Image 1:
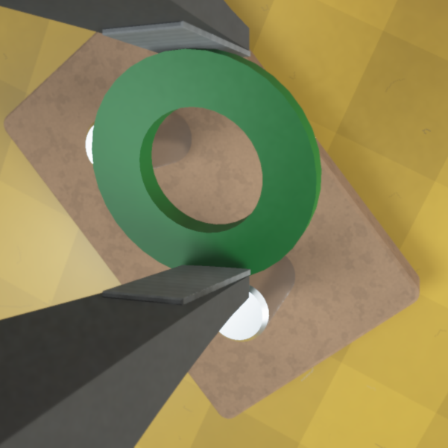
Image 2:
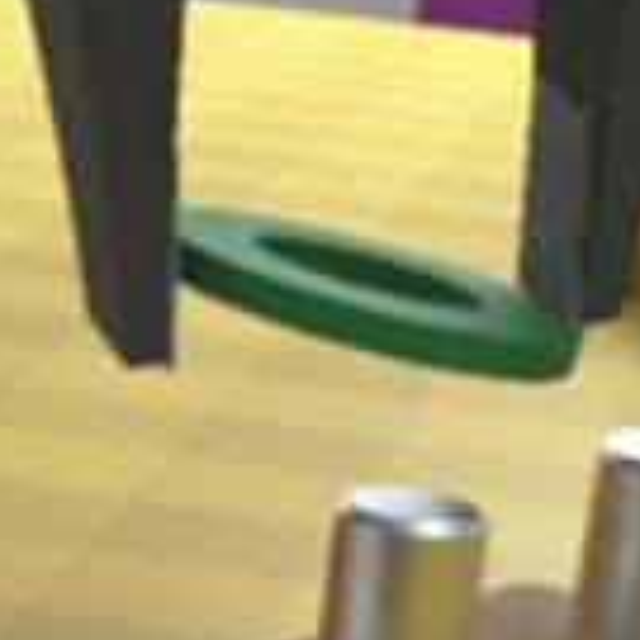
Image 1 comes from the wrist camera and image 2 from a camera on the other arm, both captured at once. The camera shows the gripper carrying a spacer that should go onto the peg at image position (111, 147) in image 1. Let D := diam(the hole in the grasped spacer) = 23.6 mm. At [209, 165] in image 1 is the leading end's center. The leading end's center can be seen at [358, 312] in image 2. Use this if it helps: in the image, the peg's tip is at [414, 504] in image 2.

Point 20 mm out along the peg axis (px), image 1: [42, 159]
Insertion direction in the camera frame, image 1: [0.17, -0.14, 0.98]
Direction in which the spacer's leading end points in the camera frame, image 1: [0.20, -0.29, 0.94]
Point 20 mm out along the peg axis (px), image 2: [447, 282]
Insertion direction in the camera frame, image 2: [-0.09, 0.92, 0.38]
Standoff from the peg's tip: 11.7 mm
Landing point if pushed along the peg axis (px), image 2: [341, 431]
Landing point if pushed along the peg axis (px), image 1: [233, 157]
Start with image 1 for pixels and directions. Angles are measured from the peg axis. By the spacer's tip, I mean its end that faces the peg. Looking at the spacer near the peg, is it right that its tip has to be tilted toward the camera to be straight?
No
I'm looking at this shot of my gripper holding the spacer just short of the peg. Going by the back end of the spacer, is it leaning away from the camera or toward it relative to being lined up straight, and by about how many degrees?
Away from the camera, 4°
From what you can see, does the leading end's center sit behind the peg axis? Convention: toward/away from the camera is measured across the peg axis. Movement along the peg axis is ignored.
No
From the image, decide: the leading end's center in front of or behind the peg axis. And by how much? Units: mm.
26.8 mm in front
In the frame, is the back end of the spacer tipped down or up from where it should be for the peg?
down
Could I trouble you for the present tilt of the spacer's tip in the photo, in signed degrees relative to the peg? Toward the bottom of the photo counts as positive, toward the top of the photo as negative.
-8°
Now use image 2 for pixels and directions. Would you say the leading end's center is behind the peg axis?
Yes
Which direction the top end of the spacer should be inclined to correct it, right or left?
It should be inclined to the left.
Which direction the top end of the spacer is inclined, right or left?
It is inclined to the right.
